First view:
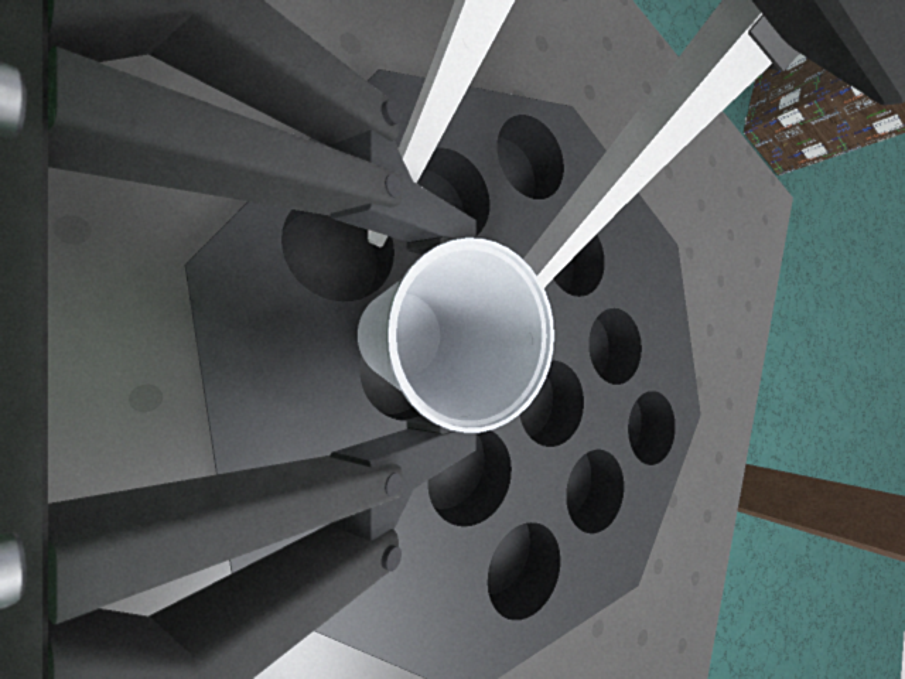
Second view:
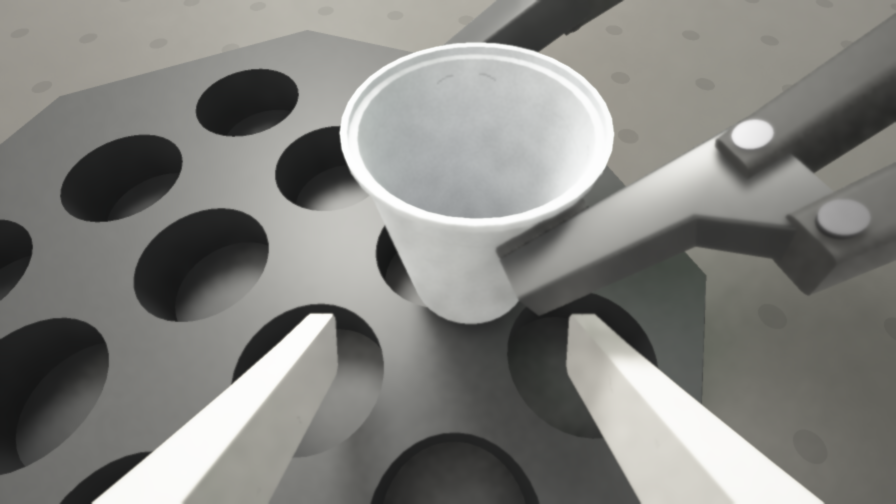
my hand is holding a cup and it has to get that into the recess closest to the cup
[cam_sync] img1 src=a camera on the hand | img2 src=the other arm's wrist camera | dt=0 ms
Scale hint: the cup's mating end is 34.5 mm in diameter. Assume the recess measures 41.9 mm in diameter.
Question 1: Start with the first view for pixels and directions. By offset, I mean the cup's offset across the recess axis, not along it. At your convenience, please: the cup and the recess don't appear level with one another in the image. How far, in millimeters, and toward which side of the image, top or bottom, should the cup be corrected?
Toward the bottom, 13.2 mm
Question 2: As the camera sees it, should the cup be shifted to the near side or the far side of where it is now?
the far side
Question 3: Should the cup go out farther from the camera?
Yes
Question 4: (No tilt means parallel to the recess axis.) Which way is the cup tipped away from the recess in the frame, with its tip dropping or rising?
rising
